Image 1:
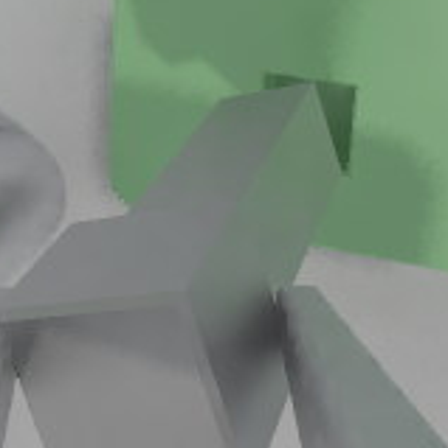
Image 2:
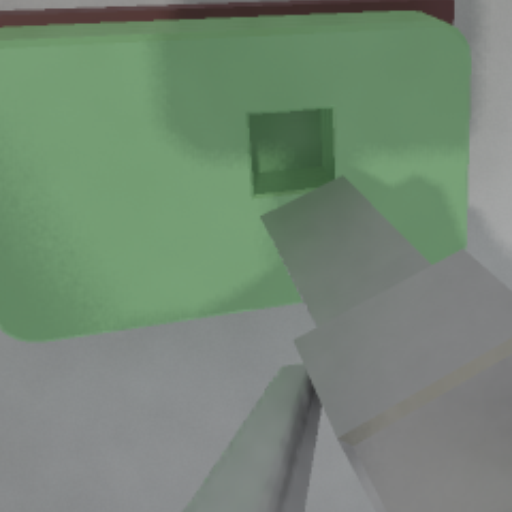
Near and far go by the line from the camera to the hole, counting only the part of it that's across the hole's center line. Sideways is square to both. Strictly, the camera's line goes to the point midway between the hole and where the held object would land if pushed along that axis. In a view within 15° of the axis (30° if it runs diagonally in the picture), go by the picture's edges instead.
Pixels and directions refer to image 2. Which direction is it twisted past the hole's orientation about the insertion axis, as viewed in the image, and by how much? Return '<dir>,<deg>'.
counterclockwise,21
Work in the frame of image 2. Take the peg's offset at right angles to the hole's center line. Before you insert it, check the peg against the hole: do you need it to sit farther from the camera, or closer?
Closer
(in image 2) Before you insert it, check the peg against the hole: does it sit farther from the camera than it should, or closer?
Farther
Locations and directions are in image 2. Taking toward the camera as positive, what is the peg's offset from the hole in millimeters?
-7.1 mm
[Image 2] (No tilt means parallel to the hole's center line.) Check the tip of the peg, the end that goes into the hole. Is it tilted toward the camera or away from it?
Away from it
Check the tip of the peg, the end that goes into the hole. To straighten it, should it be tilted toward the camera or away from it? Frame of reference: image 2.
Toward the camera
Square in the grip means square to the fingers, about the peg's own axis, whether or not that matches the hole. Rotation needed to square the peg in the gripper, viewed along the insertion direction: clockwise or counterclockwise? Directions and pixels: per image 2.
Clockwise
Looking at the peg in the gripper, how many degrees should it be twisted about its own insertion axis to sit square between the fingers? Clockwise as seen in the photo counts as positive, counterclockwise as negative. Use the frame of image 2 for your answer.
19°
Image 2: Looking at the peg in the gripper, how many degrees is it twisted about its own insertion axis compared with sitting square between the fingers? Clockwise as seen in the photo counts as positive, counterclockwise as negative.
-19°
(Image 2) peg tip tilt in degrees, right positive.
-3
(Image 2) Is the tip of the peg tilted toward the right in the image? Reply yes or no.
no
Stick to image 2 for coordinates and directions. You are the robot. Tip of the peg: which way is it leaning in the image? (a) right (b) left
b
